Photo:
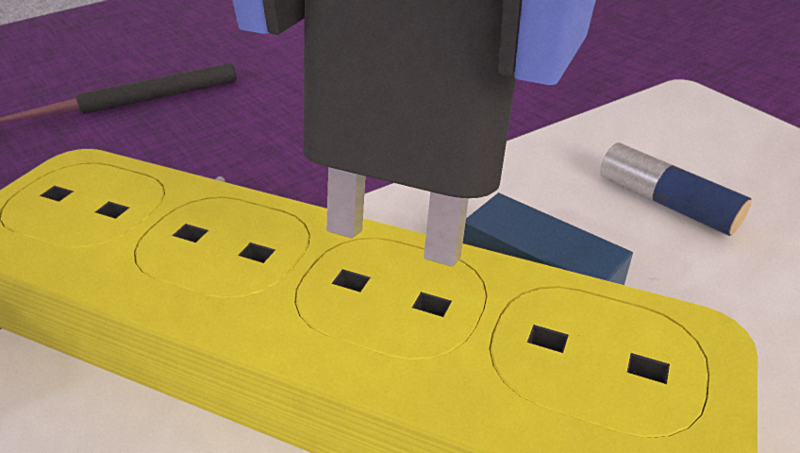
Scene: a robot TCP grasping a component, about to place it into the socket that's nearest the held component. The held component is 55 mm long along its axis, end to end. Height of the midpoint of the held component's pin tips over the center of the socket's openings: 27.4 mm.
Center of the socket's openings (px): (390, 292)
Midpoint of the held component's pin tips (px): (391, 246)
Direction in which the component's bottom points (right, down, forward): [-0.08, 0.90, 0.42]
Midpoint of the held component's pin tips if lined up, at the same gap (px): (386, 203)
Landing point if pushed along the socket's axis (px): (395, 336)
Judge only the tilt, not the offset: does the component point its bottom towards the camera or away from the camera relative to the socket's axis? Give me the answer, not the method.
Towards
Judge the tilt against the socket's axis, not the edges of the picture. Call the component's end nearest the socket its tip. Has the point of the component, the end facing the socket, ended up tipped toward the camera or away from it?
Toward the camera
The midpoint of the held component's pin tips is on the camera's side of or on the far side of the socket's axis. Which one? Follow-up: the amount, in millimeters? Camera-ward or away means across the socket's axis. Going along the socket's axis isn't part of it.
Camera's side, 15 mm
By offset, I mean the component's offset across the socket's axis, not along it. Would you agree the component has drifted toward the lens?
Yes
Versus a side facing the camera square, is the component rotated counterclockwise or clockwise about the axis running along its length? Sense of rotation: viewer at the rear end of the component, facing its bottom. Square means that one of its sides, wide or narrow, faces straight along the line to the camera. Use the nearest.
Clockwise
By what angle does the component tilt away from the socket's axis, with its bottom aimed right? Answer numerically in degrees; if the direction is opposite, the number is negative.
-6.3
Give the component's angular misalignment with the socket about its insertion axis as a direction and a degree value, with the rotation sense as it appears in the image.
clockwise 1.7 deg
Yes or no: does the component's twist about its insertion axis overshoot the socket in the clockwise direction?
Yes
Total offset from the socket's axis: 15 mm
